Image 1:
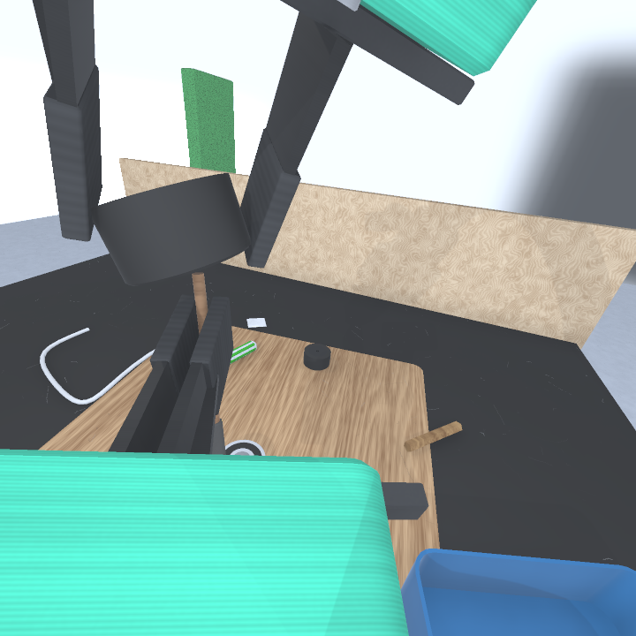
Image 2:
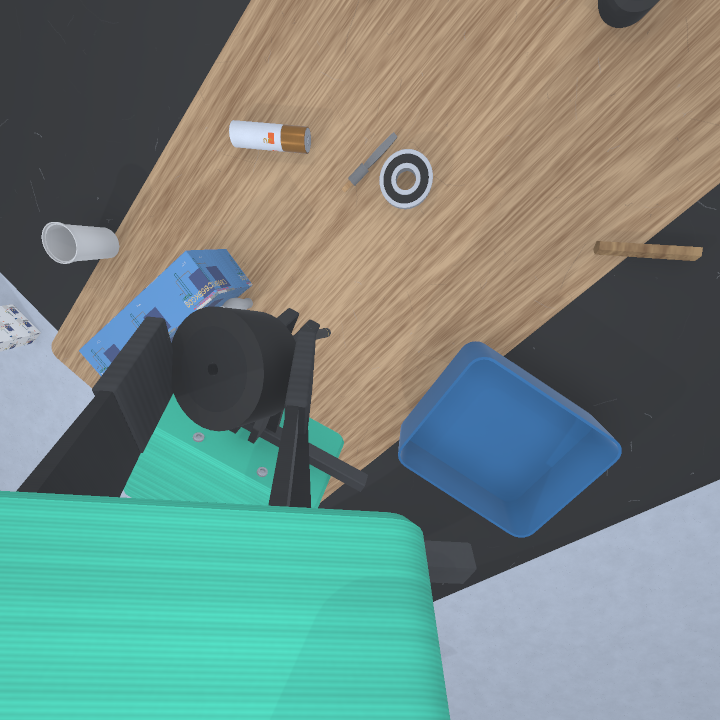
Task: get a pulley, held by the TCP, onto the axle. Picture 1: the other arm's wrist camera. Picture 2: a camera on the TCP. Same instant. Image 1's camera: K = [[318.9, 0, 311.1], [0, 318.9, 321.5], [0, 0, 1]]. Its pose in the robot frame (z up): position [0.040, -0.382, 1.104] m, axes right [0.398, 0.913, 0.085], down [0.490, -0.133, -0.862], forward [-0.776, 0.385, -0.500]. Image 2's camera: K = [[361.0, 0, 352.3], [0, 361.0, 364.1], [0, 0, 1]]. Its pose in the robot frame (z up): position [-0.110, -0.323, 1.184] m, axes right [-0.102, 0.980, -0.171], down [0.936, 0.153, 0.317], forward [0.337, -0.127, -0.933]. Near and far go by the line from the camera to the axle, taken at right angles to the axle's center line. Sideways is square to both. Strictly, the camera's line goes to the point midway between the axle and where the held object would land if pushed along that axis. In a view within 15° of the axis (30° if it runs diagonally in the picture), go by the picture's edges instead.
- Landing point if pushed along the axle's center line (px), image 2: [261, 363]
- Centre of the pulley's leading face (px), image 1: [191, 262]
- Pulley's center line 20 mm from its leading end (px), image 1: [163, 195]

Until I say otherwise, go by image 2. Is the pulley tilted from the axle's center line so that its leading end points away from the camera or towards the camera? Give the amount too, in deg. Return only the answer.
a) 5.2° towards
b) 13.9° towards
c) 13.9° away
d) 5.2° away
b
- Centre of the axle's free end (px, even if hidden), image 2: [268, 344]

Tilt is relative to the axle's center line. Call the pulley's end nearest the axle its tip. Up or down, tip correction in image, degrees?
Up 7.1°
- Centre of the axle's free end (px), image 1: [197, 273]
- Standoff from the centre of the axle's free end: 5.2 mm
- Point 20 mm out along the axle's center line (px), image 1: [190, 211]
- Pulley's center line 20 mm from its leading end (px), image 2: [215, 369]
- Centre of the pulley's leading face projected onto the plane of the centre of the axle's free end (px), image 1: [193, 278]
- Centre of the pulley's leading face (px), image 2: [256, 365]

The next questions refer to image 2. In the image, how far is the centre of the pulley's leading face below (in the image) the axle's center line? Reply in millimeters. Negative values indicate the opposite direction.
6.4

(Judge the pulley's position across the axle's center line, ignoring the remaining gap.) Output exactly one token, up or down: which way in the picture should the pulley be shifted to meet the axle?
up
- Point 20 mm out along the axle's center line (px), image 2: [245, 348]

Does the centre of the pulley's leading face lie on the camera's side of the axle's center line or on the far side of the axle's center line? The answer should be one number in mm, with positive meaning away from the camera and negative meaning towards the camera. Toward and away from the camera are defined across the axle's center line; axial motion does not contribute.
4.8

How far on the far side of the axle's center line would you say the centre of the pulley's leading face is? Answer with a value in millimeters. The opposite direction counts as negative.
4.8

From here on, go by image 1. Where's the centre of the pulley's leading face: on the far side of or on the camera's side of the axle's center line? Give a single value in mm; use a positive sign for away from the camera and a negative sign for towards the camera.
-7.8

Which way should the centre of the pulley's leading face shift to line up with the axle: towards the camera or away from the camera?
Away
